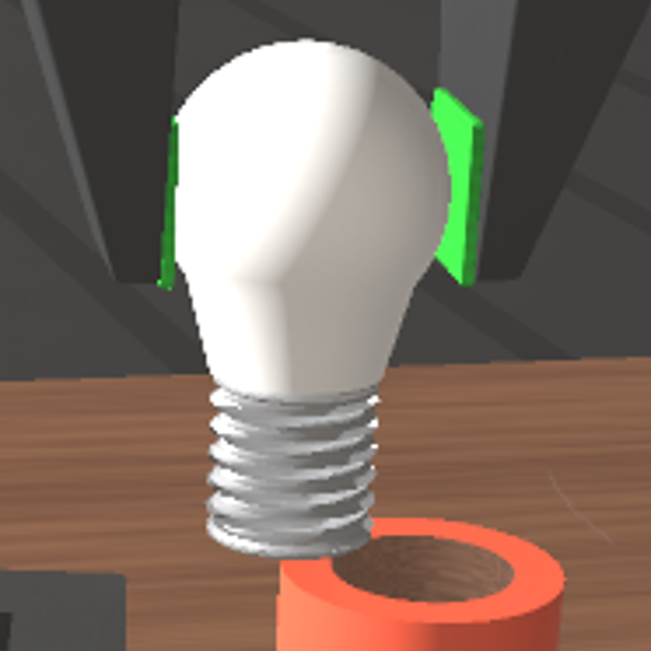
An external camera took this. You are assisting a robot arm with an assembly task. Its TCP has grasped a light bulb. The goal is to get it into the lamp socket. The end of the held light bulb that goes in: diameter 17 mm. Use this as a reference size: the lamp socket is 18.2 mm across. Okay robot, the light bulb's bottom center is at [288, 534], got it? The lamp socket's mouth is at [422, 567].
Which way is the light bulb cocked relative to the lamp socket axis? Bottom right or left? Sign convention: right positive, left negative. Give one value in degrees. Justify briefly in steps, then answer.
Bottom at [288, 534]
30 mm back along its center line: [302, 241]
If it were straight, that would be at [304, 244]
The difference has a component of 2.6 px left
At about 10.35 px/mm, that's 2.6 / 10.35 = 0.3 mm
Its top leans asin(0.3 / 30) = 1° that way, so its bottom points right
Final answer: 1
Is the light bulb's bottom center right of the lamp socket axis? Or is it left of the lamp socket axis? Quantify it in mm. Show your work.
Bottom at [288, 534], lamp socket at [422, 567]
Gap along the axis ≈ 1.4 mm
Pushed straight in, it lands at [287, 547]
Its miss has a component of 135.4 px left
Scale that way ≈ 10.07 px/mm
Offset = 135.4 / 10.07 = 13.4 mm
Final answer: 13.4 mm left
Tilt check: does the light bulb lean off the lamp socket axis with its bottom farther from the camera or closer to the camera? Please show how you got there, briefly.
If it were straight, the light bulb would be seen about 69° from end-on
It's seen about 72° from end-on
Its top leans 72 - 69 = 3° farther from the camera, so its bottom points closer to the camera
Final answer: Closer
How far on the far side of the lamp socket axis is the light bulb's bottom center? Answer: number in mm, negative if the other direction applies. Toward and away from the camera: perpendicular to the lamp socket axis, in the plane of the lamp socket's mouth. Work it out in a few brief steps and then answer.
Bottom at [288, 534], lamp socket at [422, 567]
Gap along the axis ≈ 1.4 mm
Pushed straight in, it lands at [287, 547]
Its miss has a component of 11.6 px farther from the camera
Scale that way ≈ 3.64 px/mm
Offset = 11.6 / 3.64 = 3.2 mm
Final answer: 3.2
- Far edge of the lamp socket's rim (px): [422, 535]
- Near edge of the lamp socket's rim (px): [422, 602]
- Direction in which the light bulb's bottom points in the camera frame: [-0.03, 0.95, 0.30]
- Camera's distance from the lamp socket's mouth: 28.5 cm
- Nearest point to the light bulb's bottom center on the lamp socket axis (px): [423, 554]
